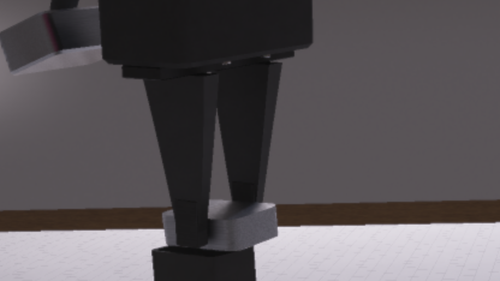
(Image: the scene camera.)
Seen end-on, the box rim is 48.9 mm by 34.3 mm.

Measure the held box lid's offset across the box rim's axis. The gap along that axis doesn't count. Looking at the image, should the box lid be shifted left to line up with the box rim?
Yes
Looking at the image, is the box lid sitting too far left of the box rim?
No
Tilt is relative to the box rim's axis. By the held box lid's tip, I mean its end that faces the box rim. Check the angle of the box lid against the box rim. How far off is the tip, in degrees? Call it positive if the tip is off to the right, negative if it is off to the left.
+2°
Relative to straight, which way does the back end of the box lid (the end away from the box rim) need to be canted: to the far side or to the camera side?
Far side
